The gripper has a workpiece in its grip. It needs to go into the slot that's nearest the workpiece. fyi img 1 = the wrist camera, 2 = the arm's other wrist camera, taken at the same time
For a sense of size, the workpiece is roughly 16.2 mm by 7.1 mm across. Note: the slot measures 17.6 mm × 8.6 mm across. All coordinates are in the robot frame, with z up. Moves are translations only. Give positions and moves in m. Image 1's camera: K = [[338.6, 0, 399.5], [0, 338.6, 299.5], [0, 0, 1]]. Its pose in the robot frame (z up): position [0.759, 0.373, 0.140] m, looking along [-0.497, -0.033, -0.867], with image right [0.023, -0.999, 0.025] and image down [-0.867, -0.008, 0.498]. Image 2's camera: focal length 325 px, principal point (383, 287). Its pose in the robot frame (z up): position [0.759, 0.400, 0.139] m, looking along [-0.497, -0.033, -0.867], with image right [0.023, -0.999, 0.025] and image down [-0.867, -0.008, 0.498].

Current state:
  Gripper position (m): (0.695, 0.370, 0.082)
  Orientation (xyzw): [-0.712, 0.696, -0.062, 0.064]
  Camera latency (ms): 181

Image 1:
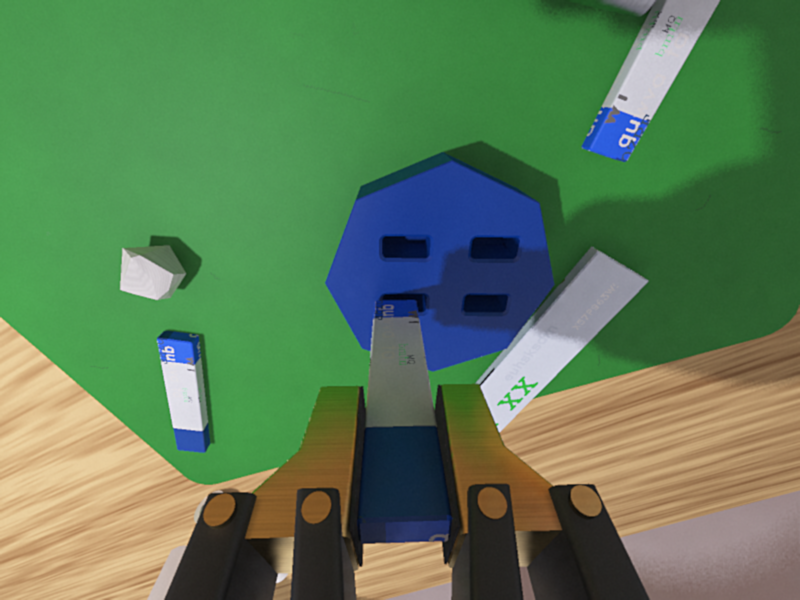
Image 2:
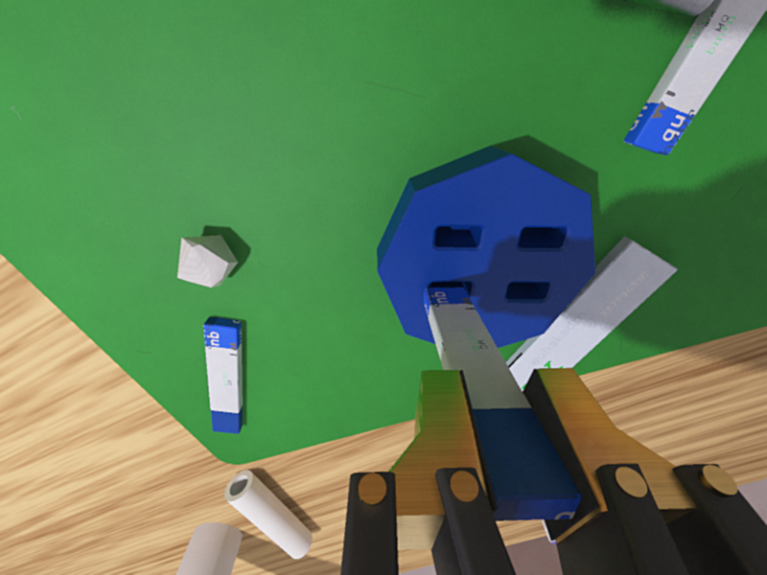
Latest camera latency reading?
181 ms
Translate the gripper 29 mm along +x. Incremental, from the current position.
(0.029, 0.000, 0.000)
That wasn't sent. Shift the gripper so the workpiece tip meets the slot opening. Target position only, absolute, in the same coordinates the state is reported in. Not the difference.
(0.695, 0.366, 0.080)
